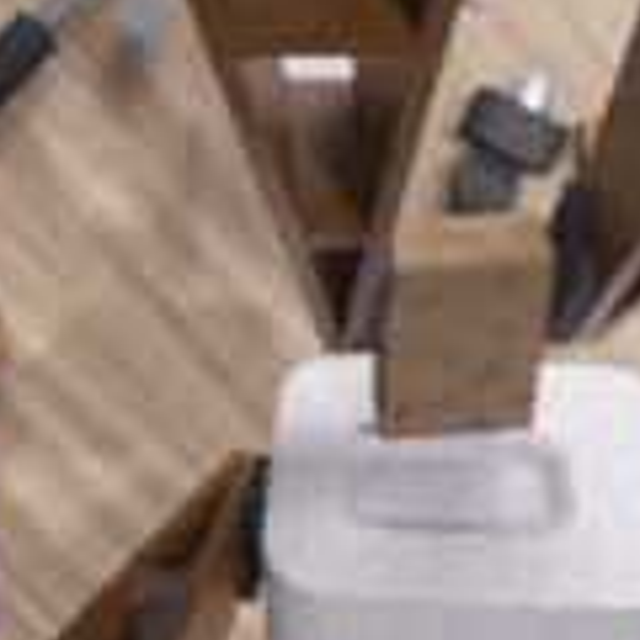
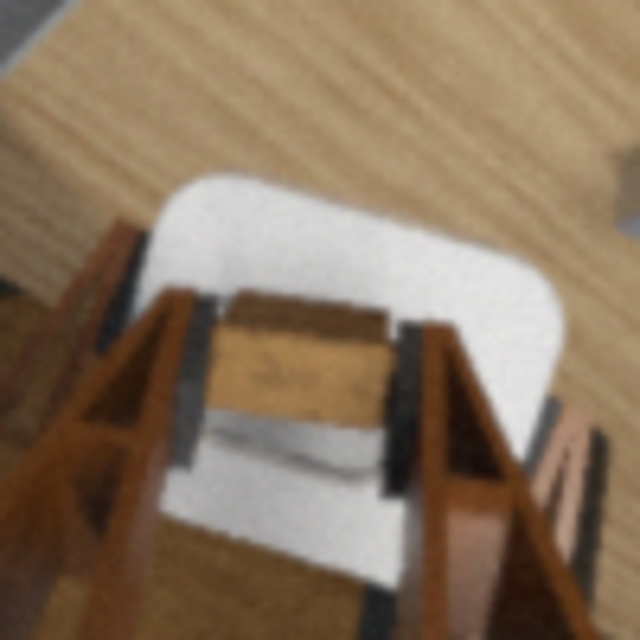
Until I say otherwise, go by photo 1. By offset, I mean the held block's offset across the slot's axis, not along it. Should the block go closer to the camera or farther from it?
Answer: Closer
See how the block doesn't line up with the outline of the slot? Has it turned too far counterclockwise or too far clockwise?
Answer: counterclockwise
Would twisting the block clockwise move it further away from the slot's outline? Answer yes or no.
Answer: No
